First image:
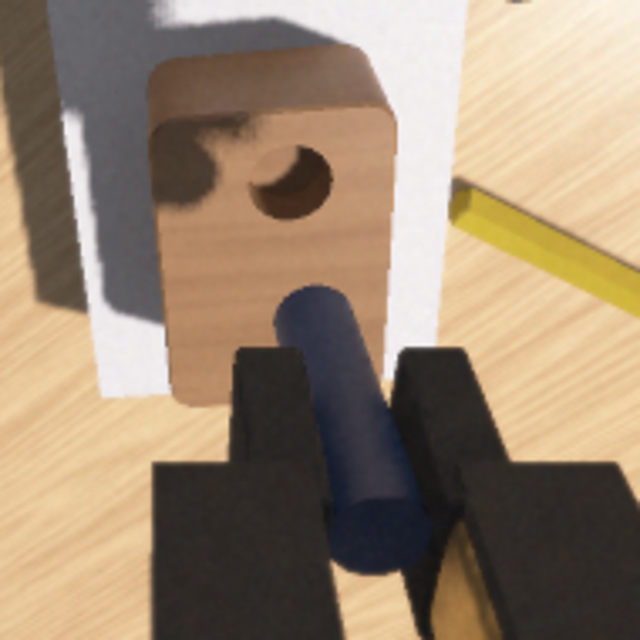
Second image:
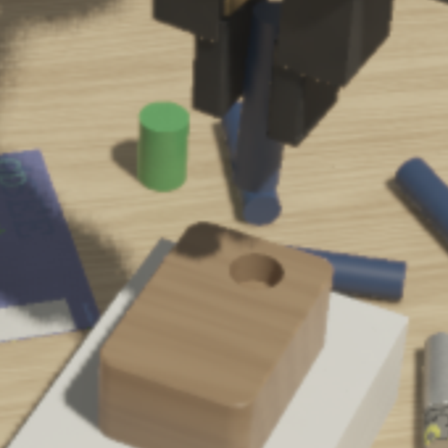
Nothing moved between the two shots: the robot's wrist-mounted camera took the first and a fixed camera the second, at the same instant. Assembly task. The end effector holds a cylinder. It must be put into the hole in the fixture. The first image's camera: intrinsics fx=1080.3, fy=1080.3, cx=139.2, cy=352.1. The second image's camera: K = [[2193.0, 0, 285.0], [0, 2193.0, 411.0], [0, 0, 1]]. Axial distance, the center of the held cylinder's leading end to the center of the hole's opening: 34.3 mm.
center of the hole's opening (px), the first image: [290, 183]
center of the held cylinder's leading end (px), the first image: [313, 320]
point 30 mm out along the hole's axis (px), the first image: [312, 277]
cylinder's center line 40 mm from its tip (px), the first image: [364, 490]
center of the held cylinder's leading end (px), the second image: [255, 179]
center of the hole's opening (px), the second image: [256, 271]
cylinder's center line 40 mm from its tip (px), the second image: [274, 42]
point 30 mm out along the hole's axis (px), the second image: [263, 182]
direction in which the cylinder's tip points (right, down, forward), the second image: [-0.12, 0.75, 0.65]
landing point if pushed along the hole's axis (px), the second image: [247, 282]
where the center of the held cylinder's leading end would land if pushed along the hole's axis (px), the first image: [288, 208]
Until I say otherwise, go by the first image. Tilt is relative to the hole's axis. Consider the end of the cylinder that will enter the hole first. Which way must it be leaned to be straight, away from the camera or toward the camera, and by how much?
Toward the camera, 4°
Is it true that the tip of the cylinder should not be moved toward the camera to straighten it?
No
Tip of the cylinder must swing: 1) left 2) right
2
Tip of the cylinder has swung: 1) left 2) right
1
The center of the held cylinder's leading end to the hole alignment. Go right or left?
right
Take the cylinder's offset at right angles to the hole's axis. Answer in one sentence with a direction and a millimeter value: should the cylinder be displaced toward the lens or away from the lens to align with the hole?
It should be displaced 4.8 mm toward the lens.
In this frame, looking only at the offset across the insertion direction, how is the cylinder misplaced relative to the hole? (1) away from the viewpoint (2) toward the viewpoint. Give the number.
1
